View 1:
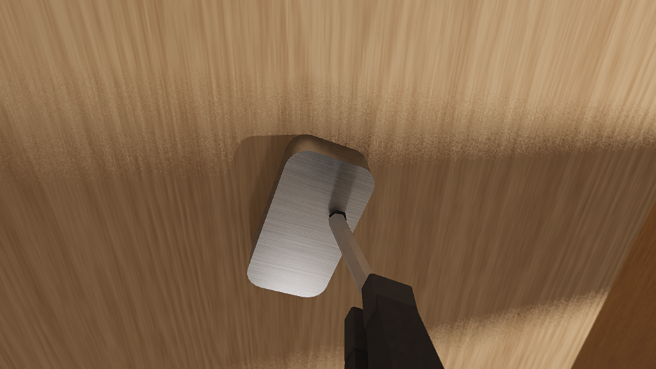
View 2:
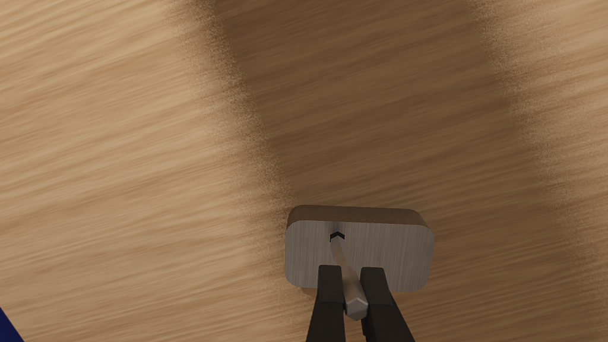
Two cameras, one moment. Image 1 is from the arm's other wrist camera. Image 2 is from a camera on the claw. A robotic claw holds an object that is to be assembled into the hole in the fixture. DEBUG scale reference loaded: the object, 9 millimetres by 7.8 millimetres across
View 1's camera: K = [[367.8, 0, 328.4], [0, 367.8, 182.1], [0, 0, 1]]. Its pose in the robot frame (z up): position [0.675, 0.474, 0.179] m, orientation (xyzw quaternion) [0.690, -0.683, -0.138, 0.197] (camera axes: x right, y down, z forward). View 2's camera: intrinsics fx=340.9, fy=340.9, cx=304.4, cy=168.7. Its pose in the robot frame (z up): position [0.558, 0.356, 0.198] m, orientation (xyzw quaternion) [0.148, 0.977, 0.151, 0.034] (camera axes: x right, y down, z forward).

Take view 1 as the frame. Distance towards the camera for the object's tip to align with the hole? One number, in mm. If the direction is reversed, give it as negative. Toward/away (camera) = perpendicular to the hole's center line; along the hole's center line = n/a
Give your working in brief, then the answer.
View 1: tip at (335, 219), hole at (337, 217)
View 2: tip at (337, 242), hole at (337, 238)
Let g be the gap along the axis, d the offset away from view 1's camera, and s the offset to the right in view 1
s ≈ -1.2 mm
In view 1 it looks 0.7 mm out along the axis: 0.55 g + 0.83 d = 0.7
In view 2 it looks 2.3 mm out along the axis: 0.49 g - 0.29 d - 0.82 s = 2.3
Solving: g = 2.3 mm, d = -0.7 mm
Answer: -0.7
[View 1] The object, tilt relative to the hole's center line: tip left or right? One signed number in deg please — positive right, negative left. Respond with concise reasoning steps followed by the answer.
Tip at (335, 219)
30 mm back along its center line: (355, 260)
If it were straight, that would be at (342, 257)
The difference has a component of 12.4 px right
At about 2.31 px/mm, that's 12.4 / 2.31 = 5.4 mm
Its tail end leans asin(5.4 / 30) = 10° that way, so its tip points left
Answer: -10
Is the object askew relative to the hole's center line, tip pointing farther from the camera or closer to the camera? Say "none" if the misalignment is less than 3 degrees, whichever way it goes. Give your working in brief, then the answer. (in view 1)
Tip at (335, 219)
30 mm back along its center line: (355, 260)
If it were straight, that would be at (342, 257)
The difference has a component of 6.3 px farther from the camera
At about 1.81 px/mm, that's 6.3 / 1.81 = 3.5 mm
Its tail end leans asin(3.5 / 30) = 7° that way, so its tip points closer to the camera
Answer: closer
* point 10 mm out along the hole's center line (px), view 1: (339, 229)
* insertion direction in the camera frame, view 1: [-0.08, -0.46, 0.88]
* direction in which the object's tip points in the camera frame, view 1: [-0.27, -0.52, 0.81]
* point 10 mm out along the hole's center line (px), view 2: (338, 247)
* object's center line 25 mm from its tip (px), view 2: (341, 258)
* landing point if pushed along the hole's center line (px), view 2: (337, 240)
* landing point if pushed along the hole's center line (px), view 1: (335, 217)
